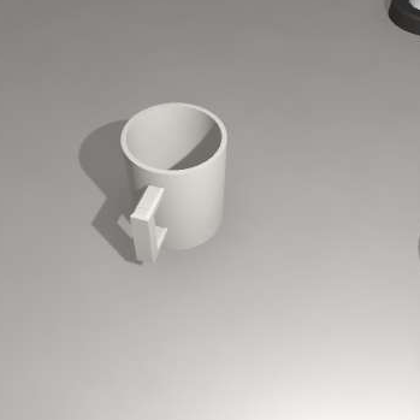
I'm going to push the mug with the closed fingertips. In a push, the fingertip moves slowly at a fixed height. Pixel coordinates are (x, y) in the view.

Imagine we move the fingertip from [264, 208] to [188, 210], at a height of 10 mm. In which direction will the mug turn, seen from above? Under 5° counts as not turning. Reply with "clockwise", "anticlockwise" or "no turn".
no turn
